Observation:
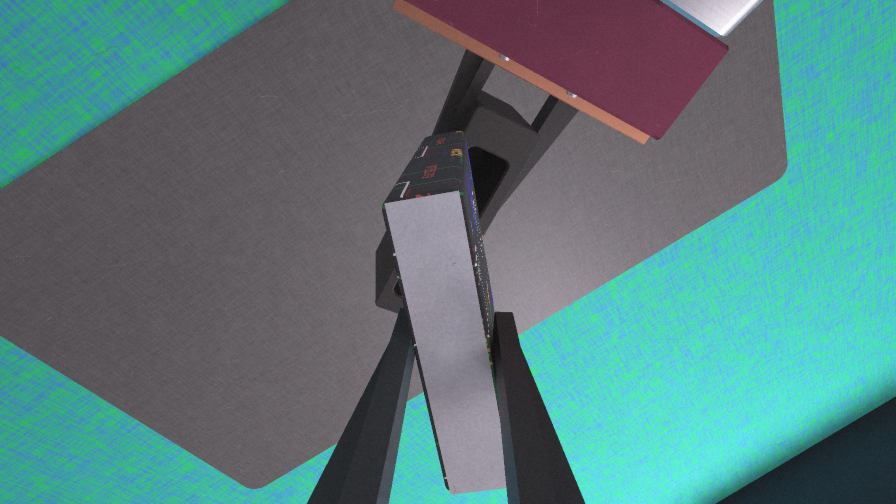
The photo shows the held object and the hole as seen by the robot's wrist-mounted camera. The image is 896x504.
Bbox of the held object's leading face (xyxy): [421, 129, 493, 310]
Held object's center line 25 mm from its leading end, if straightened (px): (467, 251)
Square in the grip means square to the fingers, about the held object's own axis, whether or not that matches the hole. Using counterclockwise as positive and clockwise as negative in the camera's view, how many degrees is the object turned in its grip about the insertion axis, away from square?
+12°
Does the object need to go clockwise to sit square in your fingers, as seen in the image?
Yes
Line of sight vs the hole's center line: 28°
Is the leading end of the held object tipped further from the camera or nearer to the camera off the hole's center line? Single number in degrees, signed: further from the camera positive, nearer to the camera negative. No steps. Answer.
12
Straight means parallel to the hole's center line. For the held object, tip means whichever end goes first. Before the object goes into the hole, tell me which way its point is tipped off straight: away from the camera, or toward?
Away
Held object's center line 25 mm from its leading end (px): (458, 242)
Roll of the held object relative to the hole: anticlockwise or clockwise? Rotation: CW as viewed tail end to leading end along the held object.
Anticlockwise
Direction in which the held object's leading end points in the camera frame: [0.03, -0.33, 0.94]
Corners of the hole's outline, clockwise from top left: (471, 144), (510, 162), (428, 306), (391, 293)
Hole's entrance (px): (447, 231)
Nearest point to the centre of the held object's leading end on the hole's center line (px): (450, 241)
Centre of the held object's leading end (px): (459, 225)
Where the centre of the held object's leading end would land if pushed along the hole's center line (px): (456, 216)
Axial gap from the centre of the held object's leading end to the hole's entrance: 10.0 mm
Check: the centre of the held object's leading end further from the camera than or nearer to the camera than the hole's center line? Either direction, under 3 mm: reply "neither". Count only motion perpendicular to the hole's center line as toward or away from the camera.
Nearer
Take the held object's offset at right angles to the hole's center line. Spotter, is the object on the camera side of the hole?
Yes
